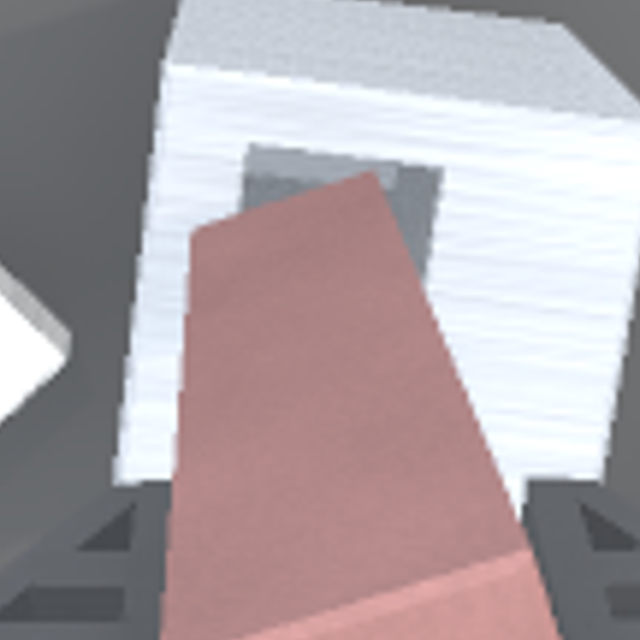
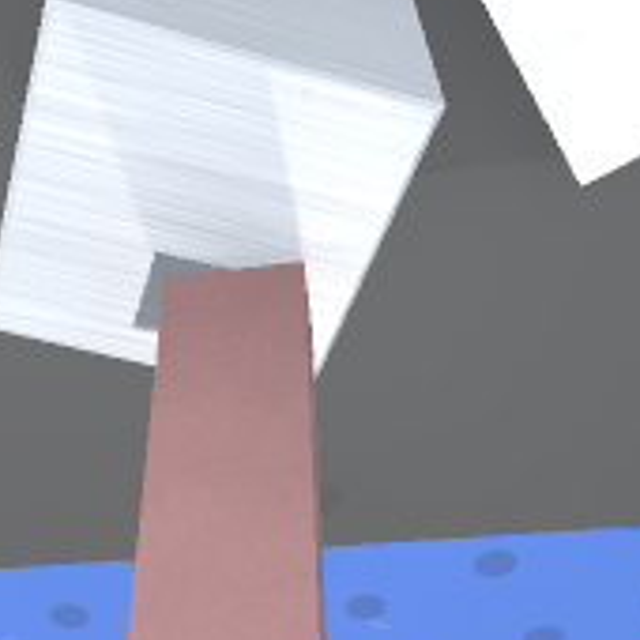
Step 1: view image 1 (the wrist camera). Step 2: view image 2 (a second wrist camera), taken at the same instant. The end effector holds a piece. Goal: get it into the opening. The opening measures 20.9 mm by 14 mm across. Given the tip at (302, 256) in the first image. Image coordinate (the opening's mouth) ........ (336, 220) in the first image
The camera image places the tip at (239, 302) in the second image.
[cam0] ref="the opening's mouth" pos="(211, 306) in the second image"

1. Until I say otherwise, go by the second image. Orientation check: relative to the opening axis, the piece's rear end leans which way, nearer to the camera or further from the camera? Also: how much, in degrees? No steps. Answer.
further, 2°
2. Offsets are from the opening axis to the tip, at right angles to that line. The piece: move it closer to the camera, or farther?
Farther
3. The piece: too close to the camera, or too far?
Too close
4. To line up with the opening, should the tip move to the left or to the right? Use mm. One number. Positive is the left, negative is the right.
4.2
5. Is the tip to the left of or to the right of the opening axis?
right
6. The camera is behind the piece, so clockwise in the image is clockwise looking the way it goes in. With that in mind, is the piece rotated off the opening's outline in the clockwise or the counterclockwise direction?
It's rotated off in the counterclockwise direction.
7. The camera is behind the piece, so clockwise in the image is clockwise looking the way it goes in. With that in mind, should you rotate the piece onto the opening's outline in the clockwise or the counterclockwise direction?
Rotate it in the clockwise direction.
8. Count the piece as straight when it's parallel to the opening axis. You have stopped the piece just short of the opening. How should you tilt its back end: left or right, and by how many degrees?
Right, 2°
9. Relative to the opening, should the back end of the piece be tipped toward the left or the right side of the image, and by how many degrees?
Toward the right side, 2 degrees
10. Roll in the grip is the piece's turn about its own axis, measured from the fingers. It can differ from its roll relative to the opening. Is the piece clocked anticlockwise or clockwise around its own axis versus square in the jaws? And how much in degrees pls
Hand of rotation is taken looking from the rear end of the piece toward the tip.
anticlockwise, 18°
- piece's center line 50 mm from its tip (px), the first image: (329, 414)
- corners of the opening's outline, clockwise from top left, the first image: (248, 145), (441, 169), (422, 294), (232, 270)
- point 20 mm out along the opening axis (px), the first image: (344, 276)
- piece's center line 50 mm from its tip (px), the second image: (233, 566)
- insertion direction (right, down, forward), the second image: [0.04, -0.69, 0.72]
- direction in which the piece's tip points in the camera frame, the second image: [0.07, -0.72, 0.69]
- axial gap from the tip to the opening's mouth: 2.6 mm
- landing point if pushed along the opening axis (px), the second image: (239, 292)
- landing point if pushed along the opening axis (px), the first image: (301, 249)
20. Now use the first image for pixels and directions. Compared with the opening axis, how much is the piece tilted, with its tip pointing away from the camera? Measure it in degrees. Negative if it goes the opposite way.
2
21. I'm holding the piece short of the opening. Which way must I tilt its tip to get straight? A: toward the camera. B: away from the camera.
A
